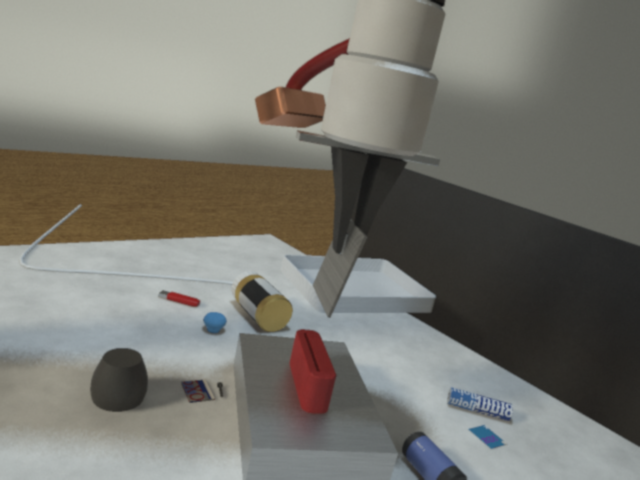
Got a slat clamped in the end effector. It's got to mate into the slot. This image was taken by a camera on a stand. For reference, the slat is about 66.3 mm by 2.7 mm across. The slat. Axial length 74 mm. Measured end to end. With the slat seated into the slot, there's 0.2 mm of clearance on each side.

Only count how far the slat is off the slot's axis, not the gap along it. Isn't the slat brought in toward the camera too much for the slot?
No

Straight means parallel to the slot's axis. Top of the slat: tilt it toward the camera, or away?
Toward

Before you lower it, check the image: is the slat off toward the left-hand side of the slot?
Yes

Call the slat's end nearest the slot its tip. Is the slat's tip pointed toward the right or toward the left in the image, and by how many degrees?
Toward the left, 11°

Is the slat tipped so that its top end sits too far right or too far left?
right
